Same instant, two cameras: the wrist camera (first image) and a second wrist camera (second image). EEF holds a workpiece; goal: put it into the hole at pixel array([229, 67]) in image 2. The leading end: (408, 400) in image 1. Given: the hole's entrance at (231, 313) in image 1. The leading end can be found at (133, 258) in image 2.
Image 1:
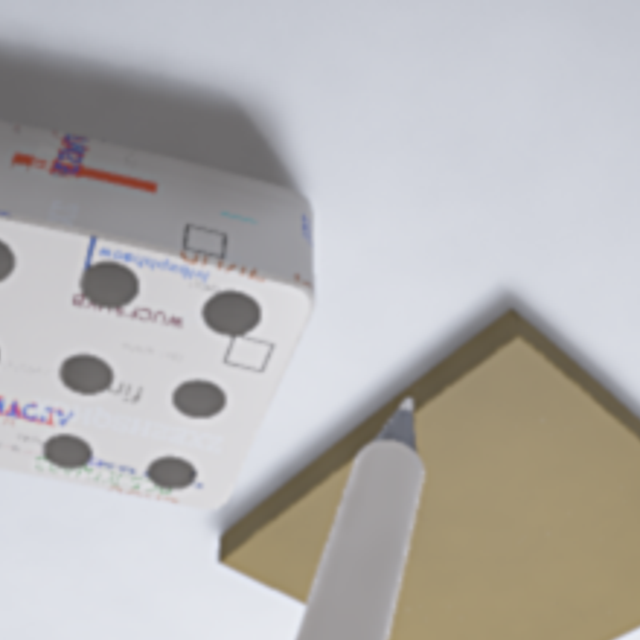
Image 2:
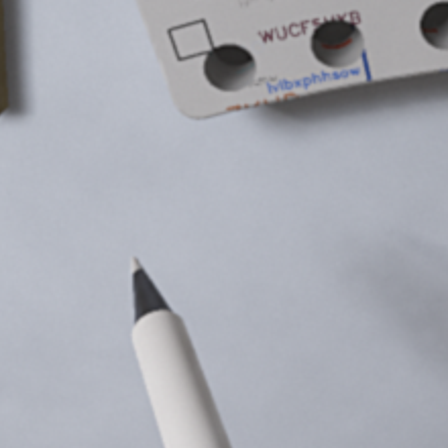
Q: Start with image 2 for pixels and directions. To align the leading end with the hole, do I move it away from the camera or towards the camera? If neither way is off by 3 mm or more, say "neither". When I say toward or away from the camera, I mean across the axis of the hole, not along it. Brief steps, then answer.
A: Image 2: leading end at (133, 258), hole at (229, 67)
Image 1: leading end at (408, 400), hole at (231, 313)
Let g be the gap along the axis, d the offset away from image 2's camera, and s the offset to the right in image 2
s ≈ -8.2 mm
In image 2 it looks 47.4 mm out along the axis: 0.27 g + 0.96 d + 0.07 s = 47.4
In image 1 it looks 13.1 mm out along the axis: 0.62 g - 0.53 d - 0.58 s = 13.1
Solving: g = 45.3 mm, d = 37.2 mm
=> towards

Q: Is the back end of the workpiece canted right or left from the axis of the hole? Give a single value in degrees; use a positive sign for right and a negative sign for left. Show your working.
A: Leading end at (133, 258)
50 mm back along its center line: (186, 412)
If it were straight, that would be at (89, 398)
The difference has a component of 97.8 px right
At about 5.47 px/mm, that's 97.8 / 5.47 = 17.9 mm
Its back end leans asin(17.9 / 50) = 21° that way, so its leading end points left
=> 21

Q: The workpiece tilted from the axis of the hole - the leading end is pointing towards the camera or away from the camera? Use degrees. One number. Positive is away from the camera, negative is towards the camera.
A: 0

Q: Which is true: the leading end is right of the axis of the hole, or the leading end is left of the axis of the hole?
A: left
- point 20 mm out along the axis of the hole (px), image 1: (227, 372)
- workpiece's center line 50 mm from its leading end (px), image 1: (366, 550)
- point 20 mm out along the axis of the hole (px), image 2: (224, 89)
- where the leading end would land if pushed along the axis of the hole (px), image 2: (160, 179)
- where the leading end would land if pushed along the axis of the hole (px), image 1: (392, 258)
